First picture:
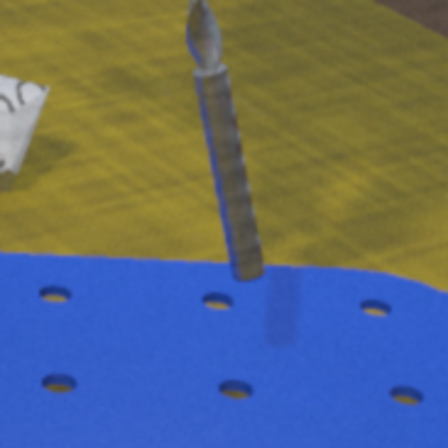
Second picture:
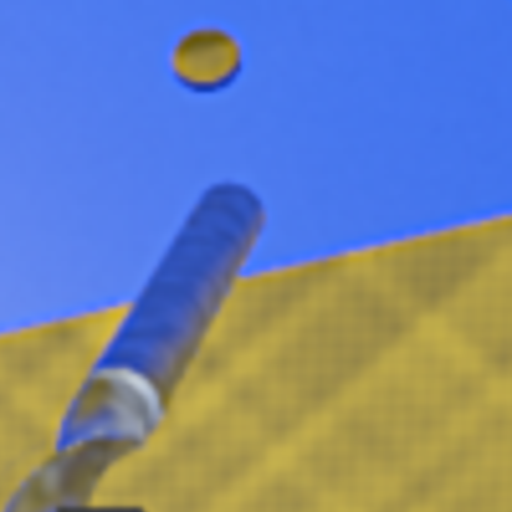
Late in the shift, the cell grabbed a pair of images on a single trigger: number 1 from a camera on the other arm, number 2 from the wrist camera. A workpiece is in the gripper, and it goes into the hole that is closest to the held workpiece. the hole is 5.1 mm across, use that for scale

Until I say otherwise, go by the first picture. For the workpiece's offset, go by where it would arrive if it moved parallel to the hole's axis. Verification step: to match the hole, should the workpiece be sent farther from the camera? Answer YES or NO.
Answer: YES
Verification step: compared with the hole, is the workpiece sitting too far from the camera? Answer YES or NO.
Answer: NO
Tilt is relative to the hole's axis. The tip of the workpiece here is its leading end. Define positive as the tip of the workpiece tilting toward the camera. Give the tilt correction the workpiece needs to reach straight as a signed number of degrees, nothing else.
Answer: -5
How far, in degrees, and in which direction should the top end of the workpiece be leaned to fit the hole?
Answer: 17° to the right
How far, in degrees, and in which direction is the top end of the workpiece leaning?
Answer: 17° to the left
